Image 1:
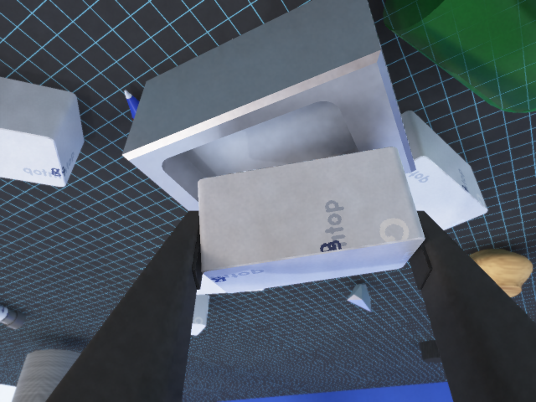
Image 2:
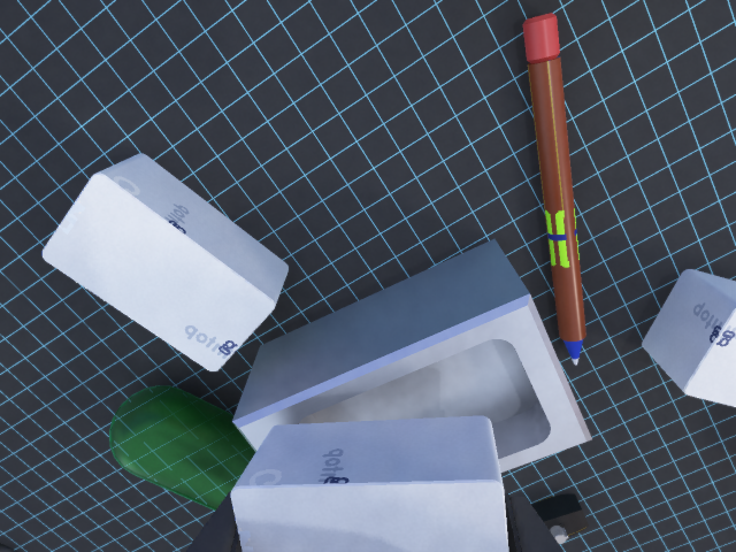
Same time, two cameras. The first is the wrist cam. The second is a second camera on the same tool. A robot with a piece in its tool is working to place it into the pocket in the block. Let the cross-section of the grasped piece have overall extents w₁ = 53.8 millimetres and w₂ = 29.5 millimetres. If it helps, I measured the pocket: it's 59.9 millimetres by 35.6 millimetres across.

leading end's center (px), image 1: (298, 186)
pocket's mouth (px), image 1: (263, 168)
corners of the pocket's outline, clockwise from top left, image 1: (154, 163), (333, 95), (369, 174), (216, 218)
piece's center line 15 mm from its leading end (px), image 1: (306, 233)
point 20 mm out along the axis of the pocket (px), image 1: (261, 220)
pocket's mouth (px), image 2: (423, 430)
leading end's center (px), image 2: (383, 475)
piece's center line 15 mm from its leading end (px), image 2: (375, 515)
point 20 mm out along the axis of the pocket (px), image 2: (432, 491)
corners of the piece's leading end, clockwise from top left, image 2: (269, 424), (490, 414), (500, 526), (287, 529)
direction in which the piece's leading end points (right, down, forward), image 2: [0.14, -0.22, 0.97]
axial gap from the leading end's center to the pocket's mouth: 11 mm
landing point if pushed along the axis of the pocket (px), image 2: (382, 444)
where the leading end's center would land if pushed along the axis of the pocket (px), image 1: (297, 159)
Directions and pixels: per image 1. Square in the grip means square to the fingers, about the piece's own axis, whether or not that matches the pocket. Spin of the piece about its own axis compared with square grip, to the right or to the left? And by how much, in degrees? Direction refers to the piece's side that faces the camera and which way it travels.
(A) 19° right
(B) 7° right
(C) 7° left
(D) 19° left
C
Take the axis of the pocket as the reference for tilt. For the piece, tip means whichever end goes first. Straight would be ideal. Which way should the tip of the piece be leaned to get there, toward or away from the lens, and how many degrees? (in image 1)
Away from the lens, 11°
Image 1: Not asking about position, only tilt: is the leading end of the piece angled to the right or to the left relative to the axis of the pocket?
left
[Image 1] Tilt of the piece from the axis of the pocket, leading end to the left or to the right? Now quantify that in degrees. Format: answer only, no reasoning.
7° left
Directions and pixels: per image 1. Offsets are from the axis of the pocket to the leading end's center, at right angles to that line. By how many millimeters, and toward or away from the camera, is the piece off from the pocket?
4 mm toward the camera.
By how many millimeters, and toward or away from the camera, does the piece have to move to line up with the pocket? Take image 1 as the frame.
4 mm away from the camera.
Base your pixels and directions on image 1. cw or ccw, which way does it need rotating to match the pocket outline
ccw
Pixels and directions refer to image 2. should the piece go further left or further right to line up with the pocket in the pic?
further right
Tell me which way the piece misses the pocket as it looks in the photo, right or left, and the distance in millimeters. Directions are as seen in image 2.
Left, 11 millimeters
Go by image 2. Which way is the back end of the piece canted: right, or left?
It's canted left.
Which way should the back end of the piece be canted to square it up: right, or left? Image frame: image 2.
It should be canted right.
